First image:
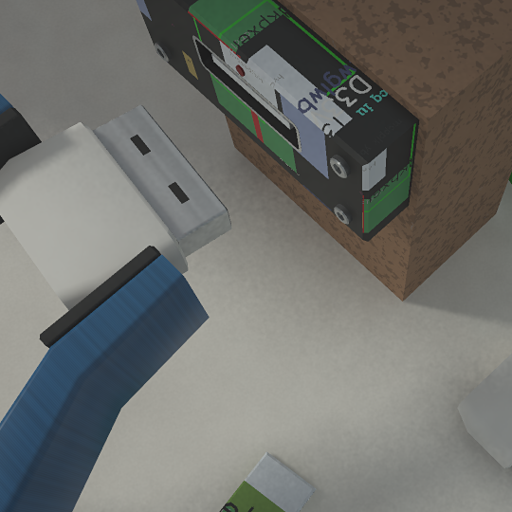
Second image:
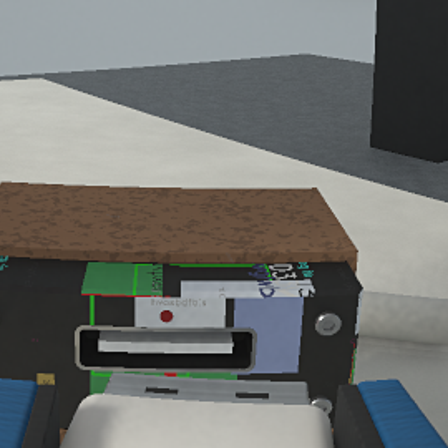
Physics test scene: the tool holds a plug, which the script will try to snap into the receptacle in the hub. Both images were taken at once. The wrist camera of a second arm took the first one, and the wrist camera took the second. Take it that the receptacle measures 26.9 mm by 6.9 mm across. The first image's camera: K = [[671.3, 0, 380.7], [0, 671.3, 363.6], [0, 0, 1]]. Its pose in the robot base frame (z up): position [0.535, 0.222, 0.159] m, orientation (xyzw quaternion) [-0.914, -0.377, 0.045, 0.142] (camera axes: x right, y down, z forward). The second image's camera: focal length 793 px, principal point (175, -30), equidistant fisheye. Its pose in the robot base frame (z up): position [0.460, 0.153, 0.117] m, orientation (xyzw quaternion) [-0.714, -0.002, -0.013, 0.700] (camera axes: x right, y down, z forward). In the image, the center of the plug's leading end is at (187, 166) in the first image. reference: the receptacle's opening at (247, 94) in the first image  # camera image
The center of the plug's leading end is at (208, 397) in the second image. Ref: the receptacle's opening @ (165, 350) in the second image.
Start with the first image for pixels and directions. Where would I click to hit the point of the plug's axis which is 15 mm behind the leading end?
(109, 210)
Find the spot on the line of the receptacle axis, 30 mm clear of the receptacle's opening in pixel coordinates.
(117, 195)
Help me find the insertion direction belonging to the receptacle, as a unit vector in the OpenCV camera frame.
[0.70, -0.67, 0.23]
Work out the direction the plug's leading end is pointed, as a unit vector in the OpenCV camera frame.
[0.78, -0.57, 0.26]
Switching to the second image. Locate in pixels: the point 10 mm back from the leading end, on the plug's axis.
(202, 433)
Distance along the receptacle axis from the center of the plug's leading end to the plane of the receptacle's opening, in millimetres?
18.2 mm
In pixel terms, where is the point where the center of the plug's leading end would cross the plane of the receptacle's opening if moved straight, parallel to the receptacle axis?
(201, 337)
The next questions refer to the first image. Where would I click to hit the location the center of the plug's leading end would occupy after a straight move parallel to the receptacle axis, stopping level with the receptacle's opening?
(265, 103)
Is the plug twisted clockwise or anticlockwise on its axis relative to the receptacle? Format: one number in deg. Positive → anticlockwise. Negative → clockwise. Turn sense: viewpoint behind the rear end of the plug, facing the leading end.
0
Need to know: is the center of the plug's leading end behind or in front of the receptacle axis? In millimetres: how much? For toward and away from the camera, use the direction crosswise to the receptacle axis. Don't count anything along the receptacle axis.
in front, 5.2 mm
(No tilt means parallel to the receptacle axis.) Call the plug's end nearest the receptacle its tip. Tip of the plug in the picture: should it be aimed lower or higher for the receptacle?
higher
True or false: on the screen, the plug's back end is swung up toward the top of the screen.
True
